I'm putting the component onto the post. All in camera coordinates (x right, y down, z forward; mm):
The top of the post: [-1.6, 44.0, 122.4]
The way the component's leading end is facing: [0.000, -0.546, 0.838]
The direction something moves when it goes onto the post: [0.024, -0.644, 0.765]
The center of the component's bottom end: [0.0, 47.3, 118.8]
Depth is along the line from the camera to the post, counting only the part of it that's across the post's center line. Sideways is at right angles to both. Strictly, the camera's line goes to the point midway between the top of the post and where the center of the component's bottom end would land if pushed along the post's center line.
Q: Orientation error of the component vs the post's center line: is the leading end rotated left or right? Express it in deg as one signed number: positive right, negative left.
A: -1

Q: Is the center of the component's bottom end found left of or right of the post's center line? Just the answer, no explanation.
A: right

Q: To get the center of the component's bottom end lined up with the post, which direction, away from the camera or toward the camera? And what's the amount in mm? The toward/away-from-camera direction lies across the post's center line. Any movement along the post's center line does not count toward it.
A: toward, 0.2 mm

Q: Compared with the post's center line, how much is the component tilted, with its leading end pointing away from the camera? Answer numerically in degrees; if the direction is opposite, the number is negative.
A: 7
